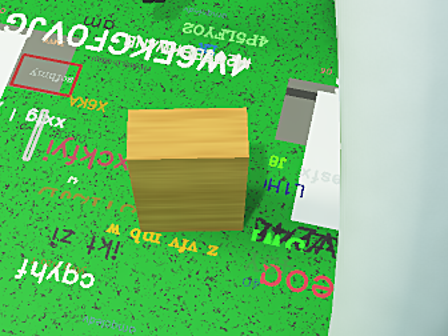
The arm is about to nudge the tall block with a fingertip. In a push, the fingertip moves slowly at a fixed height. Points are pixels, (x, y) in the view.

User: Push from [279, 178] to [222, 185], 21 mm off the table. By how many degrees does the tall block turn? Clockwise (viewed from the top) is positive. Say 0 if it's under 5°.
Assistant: 0
